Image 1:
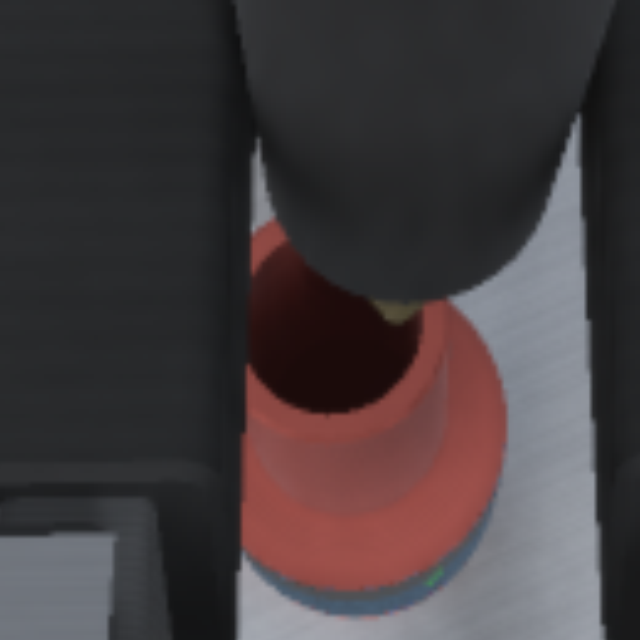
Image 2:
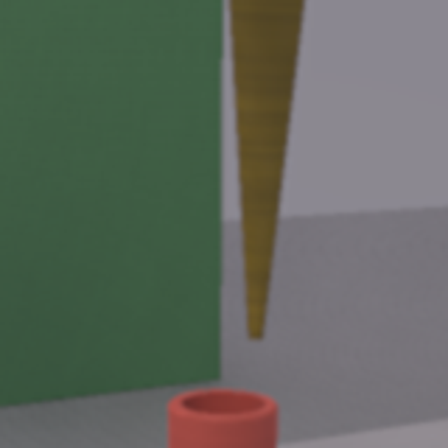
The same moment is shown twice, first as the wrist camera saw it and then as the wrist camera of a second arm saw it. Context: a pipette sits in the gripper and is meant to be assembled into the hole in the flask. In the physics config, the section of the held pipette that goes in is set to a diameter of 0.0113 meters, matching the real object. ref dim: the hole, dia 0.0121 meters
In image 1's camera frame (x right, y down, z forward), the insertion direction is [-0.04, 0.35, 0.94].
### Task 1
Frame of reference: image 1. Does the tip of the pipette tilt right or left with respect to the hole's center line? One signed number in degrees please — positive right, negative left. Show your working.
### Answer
Tip at (398, 303)
50 mm back along its center line: (408, 167)
If it were straight, that would be at (391, 152)
The difference has a component of 17.9 px right
At about 20.66 px/mm, that's 17.9 / 20.66 = 0.9 mm
Its top leans asin(0.9 / 50) = 1° that way, so its tip points left
So: -1
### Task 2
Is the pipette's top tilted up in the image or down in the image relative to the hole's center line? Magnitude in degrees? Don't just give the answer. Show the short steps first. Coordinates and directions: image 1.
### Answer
Tip at (398, 303)
50 mm back along its center line: (408, 167)
If it were straight, that would be at (391, 152)
The difference has a component of 15.0 px down in the image
At about 20.57 px/mm, that's 15.0 / 20.57 = 0.7 mm
Its top leans asin(0.7 / 50) = 1° that way, so its tip points up in the image
So: down, 1 degree
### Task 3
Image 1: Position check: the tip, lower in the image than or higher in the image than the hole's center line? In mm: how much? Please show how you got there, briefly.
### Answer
Tip at (398, 303), hole at (331, 320)
Gap along the axis ≈ 9.4 mm
Pushed straight in, it lands at (399, 324)
Its miss has a component of 3.9 px down in the image
Scale that way ≈ 15.45 px/mm
Offset = 3.9 / 15.45 = 0.3 mm
So: lower, 0.3 mm
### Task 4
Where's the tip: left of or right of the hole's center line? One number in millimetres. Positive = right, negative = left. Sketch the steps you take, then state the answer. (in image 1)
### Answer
Tip at (398, 303), hole at (331, 320)
Gap along the axis ≈ 9.4 mm
Pushed straight in, it lands at (399, 324)
Its miss has a component of 67.8 px right
Scale that way ≈ 15.25 px/mm
Offset = 67.8 / 15.25 = 4.4 mm
So: +4.4
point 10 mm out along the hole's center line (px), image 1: (327, 297)
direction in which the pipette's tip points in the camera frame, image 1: [-0.06, 0.33, 0.94]
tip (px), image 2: (255, 338)
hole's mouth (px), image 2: (223, 403)
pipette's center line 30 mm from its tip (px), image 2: (263, 114)
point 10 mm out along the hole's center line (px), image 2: (223, 333)
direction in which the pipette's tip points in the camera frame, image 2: [-0.04, 0.92, 0.38]
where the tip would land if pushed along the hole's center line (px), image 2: (254, 403)
